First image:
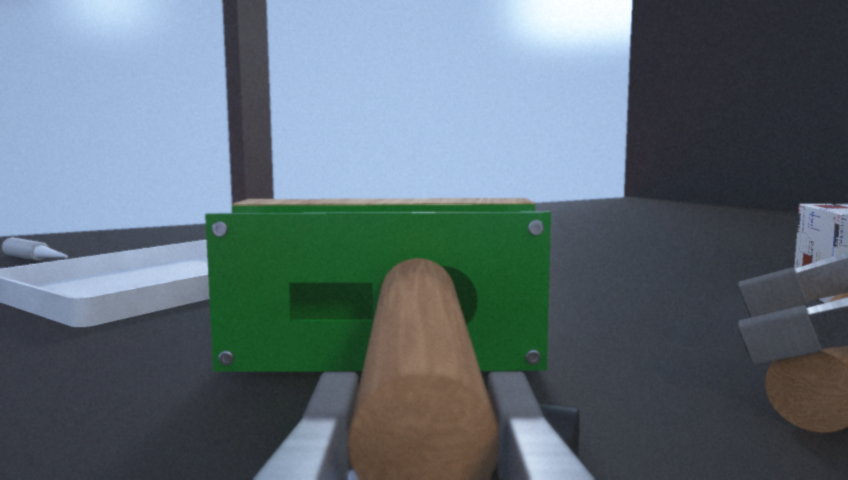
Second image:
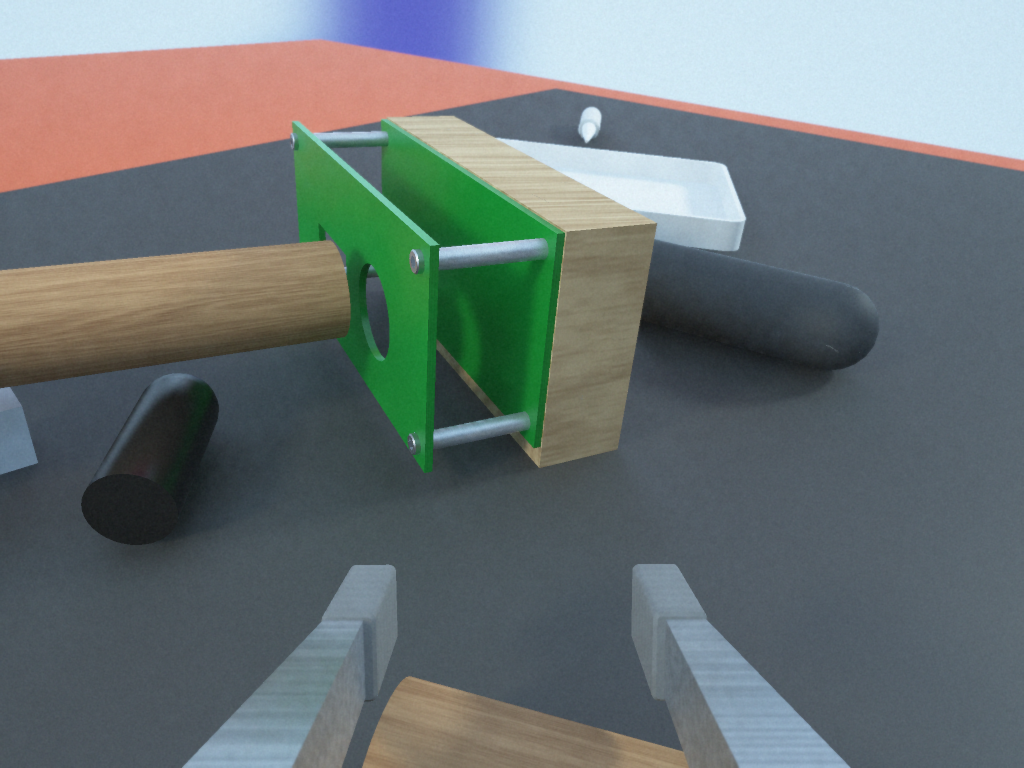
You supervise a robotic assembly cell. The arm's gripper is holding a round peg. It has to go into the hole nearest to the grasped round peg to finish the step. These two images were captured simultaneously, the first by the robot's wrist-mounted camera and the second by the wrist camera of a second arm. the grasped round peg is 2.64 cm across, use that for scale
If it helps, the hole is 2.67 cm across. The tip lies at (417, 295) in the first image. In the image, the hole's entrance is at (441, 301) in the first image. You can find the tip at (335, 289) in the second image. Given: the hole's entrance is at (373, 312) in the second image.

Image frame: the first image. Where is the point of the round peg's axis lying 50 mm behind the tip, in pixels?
(419, 338)
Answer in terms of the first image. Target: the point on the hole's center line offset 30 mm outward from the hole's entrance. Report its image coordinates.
(444, 324)
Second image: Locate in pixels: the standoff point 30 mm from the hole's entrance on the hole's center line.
(259, 327)
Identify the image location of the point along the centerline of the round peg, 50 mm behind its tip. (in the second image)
(134, 313)
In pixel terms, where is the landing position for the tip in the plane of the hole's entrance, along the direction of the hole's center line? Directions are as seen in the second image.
(363, 286)
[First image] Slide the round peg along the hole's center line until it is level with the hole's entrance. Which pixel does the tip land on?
(417, 290)
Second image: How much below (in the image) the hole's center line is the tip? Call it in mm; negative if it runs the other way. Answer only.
-7
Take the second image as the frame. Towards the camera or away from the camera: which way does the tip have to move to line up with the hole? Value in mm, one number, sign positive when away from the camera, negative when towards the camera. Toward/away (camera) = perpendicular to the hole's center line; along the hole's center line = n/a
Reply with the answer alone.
-6
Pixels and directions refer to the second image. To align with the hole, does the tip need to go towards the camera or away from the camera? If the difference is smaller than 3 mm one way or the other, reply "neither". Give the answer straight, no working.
towards
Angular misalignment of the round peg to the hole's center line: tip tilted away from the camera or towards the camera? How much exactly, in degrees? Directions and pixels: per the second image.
away, 1°
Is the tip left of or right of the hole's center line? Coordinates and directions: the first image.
left
